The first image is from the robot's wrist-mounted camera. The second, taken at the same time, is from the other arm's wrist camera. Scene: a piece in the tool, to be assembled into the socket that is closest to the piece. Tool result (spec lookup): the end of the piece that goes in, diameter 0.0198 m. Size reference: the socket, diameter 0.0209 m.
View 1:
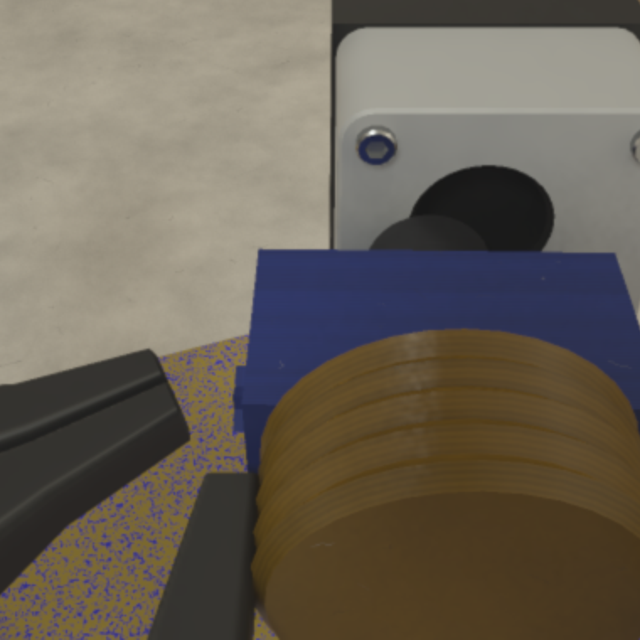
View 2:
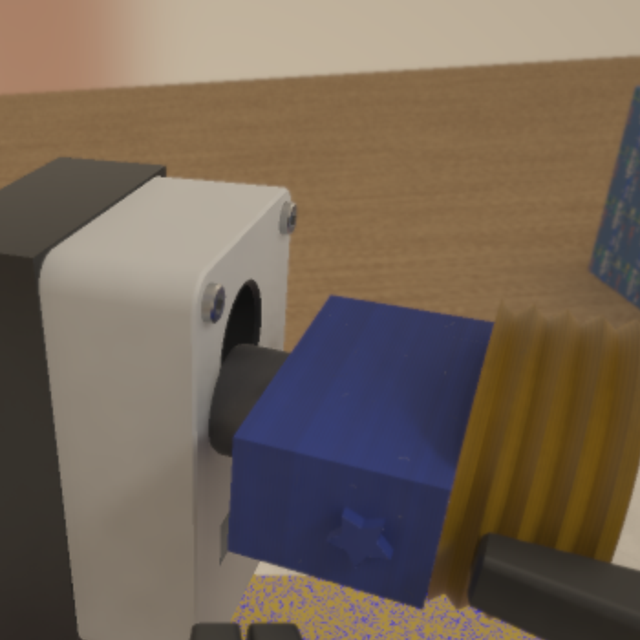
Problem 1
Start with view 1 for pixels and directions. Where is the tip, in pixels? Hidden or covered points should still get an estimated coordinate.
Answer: (426, 260)
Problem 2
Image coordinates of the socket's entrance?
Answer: (480, 226)
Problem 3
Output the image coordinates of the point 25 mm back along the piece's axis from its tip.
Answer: (438, 377)
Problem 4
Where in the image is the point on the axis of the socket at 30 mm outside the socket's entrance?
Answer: (510, 364)
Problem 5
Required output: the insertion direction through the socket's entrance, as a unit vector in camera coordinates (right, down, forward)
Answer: [0.00, -0.62, 0.78]
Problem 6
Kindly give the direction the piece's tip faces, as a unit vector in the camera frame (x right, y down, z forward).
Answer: [0.02, -0.65, 0.76]
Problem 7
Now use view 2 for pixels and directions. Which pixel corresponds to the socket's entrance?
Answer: (241, 343)
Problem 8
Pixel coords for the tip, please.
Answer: (228, 398)
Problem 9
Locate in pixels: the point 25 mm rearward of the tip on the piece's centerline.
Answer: (372, 430)
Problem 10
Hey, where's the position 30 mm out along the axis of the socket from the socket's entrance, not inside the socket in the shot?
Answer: (416, 372)
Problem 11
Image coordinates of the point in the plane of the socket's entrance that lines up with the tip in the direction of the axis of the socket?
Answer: (225, 397)
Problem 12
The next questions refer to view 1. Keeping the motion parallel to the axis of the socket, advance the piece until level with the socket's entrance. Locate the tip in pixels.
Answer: (426, 258)
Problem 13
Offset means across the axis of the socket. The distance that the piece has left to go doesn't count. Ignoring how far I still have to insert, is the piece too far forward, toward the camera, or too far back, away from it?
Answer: It's too far back.
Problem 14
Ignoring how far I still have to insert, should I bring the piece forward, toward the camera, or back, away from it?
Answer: I should bring it forward.
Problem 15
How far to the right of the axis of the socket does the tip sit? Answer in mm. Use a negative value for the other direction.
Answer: -9.4
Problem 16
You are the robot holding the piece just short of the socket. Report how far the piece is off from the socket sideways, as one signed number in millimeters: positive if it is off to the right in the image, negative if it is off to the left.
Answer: -9.4 mm
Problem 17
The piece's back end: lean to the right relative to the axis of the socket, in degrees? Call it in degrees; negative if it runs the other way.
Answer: -1
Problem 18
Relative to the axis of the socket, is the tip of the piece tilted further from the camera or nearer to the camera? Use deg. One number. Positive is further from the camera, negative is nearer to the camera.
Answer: -1
